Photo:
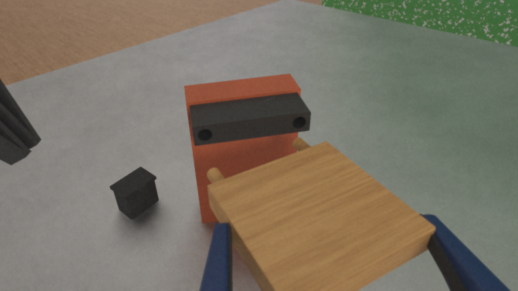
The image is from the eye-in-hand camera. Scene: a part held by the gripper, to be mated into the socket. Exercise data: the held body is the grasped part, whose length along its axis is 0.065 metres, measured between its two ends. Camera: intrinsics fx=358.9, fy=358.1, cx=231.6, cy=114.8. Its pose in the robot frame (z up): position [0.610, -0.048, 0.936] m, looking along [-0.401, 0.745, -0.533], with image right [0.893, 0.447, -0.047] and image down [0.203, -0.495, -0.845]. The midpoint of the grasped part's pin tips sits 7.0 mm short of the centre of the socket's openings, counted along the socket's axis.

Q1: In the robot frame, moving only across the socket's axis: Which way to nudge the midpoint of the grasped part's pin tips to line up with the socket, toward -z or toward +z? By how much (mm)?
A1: 9.7 mm +z
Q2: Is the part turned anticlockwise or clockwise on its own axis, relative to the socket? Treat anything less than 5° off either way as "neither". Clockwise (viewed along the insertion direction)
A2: neither
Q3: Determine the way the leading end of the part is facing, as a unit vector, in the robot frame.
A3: [-0.80, 0.60, 0.00]
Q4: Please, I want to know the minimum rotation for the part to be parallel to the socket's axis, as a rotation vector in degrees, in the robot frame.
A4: [0, 0, -17]
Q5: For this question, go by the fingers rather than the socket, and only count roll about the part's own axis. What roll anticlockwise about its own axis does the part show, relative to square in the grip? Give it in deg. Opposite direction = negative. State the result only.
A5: 0
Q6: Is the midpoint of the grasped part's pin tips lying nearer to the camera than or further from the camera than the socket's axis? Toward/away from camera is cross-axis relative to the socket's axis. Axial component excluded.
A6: further
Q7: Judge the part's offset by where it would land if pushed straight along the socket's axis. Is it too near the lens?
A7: No
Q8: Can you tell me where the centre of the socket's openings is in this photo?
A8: (252, 128)
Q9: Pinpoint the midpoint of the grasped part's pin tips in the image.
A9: (256, 156)
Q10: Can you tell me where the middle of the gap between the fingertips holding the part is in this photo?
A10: (323, 223)
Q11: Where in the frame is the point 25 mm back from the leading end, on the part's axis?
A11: (289, 192)
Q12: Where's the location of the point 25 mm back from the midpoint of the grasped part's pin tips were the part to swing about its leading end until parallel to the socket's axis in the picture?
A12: (270, 197)
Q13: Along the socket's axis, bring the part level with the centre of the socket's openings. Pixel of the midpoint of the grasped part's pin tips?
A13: (252, 146)
